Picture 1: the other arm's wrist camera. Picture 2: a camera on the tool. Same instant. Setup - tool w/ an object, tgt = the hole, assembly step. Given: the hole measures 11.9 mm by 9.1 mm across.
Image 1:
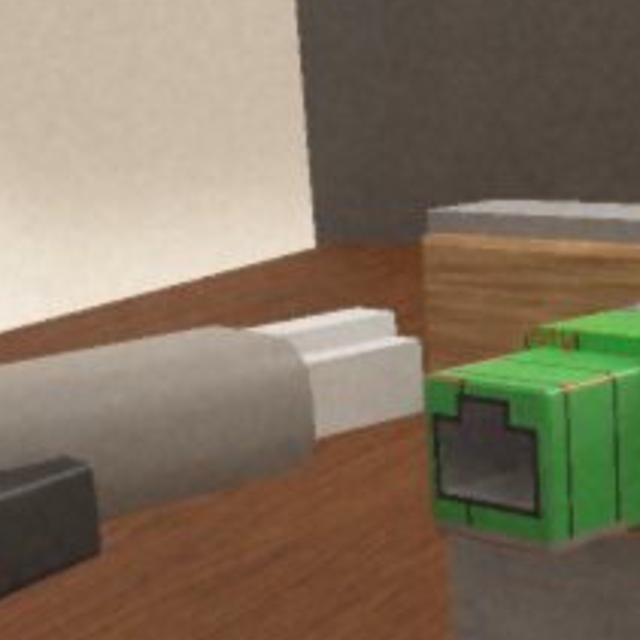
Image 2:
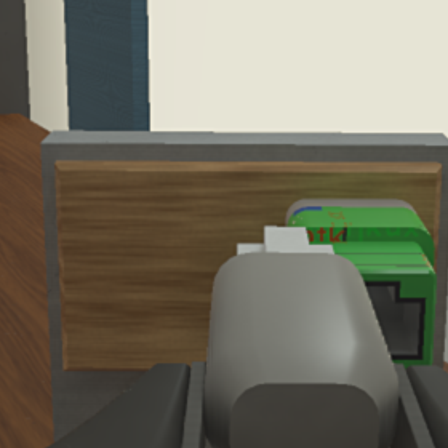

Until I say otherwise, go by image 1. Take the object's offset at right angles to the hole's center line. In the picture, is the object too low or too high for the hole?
It's too high in the picture.
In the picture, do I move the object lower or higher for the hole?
Move it lower in the picture.
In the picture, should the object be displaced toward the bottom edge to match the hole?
Yes
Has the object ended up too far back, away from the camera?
Yes
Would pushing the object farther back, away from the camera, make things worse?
Yes
